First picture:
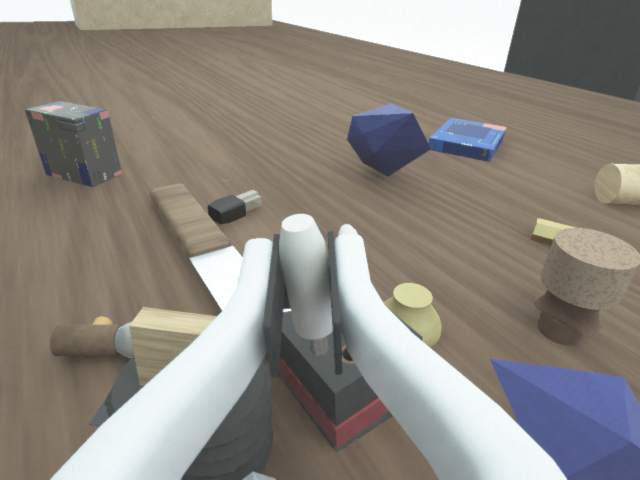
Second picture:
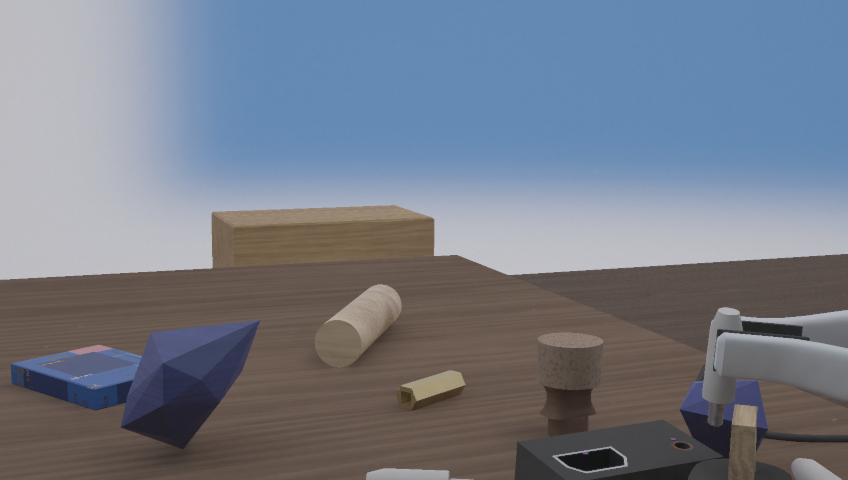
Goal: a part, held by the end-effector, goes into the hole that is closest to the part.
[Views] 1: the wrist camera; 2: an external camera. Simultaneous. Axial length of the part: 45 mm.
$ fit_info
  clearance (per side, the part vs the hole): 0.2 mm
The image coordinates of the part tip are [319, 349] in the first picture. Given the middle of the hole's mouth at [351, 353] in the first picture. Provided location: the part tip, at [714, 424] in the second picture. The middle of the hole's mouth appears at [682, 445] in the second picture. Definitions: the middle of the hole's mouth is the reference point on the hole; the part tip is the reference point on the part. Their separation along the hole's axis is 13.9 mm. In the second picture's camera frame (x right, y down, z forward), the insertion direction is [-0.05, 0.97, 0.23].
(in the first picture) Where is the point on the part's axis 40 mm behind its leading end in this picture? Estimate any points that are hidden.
[300, 238]

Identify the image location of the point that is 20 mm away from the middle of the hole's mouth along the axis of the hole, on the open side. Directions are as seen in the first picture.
[350, 310]

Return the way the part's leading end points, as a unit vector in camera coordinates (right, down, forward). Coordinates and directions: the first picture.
[0.11, 0.81, 0.57]

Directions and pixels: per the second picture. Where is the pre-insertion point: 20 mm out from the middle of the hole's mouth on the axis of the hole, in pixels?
[687, 396]

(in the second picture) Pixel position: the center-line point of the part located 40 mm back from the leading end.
[727, 323]

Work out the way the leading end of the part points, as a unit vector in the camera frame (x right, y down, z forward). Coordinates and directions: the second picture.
[-0.03, 0.95, 0.29]

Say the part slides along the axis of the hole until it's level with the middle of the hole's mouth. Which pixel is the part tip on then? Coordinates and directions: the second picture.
[710, 459]

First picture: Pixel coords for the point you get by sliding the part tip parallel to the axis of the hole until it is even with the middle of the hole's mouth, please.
[321, 379]

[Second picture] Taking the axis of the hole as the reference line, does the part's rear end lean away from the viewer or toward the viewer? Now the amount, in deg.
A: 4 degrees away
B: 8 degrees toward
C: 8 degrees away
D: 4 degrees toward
D

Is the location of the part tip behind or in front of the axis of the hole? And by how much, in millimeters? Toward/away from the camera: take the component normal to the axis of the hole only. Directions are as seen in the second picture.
In front, 9 mm

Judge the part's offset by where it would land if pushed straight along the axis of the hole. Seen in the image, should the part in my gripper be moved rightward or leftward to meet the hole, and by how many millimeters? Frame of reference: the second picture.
Leftward, 11 mm

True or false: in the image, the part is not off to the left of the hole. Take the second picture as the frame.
True
